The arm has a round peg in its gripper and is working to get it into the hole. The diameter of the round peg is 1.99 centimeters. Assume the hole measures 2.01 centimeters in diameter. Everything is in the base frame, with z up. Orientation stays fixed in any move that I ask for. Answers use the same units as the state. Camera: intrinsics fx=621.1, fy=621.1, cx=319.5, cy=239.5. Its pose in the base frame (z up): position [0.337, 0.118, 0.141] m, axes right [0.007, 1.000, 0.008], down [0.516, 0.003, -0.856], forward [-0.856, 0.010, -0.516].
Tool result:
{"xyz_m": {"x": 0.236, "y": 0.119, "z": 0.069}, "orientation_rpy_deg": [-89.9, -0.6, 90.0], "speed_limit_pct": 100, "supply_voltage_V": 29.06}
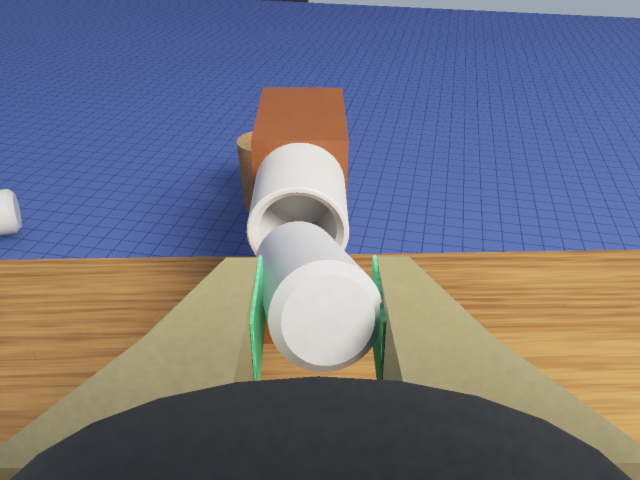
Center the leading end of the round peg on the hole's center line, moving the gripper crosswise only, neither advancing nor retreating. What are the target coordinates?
{"x": 0.236, "y": 0.119, "z": 0.069}
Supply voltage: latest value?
29.06 V
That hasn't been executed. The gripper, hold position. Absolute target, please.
{"x": 0.236, "y": 0.119, "z": 0.069}
